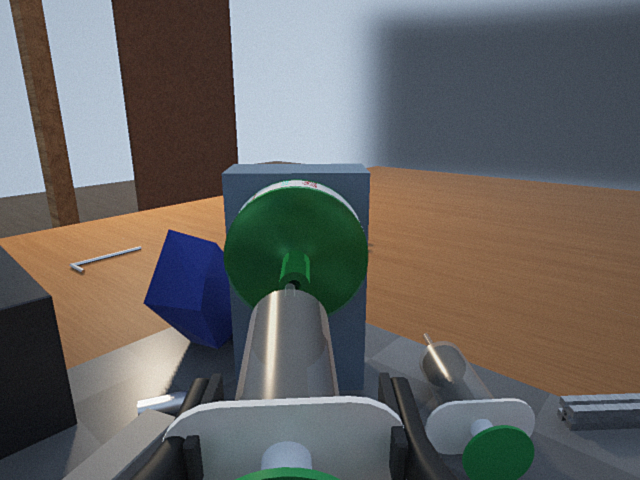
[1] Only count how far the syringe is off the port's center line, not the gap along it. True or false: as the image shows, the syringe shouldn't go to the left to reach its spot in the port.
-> True
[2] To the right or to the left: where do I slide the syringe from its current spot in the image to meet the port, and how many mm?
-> To the right, 1 mm
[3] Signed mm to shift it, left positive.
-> -1 mm
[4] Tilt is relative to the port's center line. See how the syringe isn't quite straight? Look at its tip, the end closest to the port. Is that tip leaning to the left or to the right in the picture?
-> Left
